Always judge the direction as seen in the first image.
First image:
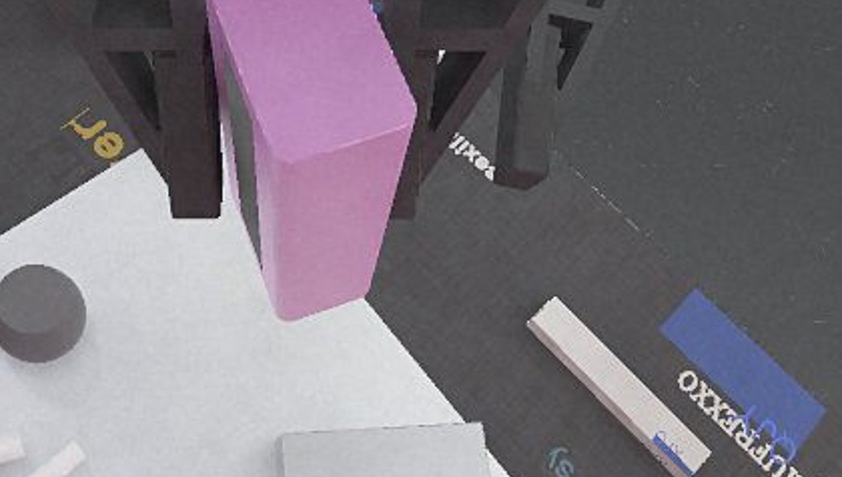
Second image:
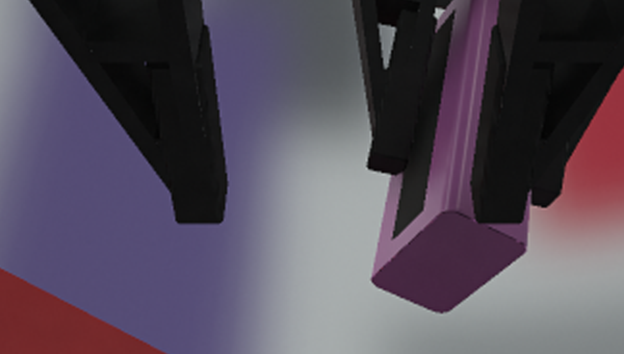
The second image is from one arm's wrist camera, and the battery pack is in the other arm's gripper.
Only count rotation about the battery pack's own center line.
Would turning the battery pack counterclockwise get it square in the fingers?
no
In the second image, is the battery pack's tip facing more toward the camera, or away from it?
toward
